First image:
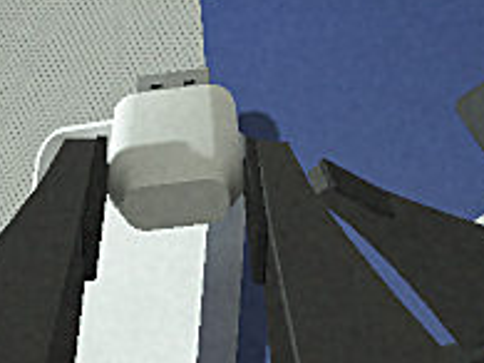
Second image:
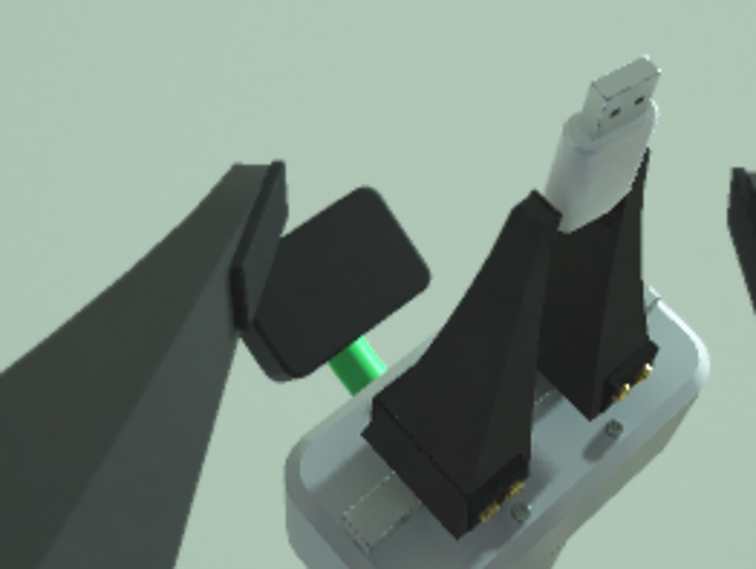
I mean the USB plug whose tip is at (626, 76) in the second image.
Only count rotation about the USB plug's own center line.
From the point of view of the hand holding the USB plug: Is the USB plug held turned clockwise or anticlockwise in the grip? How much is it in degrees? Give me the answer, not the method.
8° anticlockwise

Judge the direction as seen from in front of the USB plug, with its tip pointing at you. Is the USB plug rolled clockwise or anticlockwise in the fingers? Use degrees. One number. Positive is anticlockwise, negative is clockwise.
-8

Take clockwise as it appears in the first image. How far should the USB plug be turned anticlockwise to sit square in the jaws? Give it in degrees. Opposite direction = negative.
-8

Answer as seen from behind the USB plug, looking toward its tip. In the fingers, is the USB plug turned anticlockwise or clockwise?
anticlockwise
